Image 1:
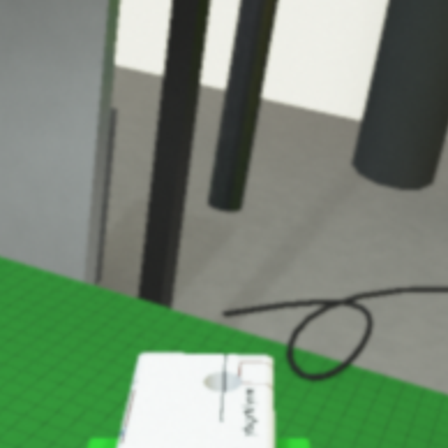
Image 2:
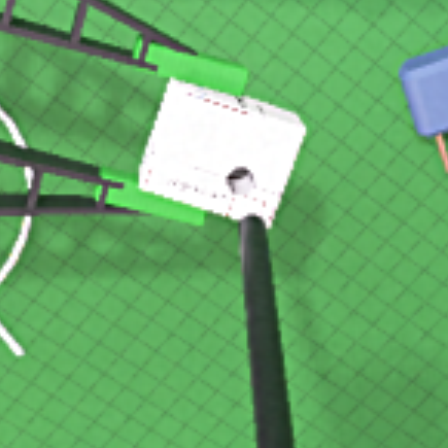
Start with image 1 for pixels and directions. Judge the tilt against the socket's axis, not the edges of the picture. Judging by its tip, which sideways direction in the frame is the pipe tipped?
Left
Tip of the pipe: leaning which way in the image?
Left
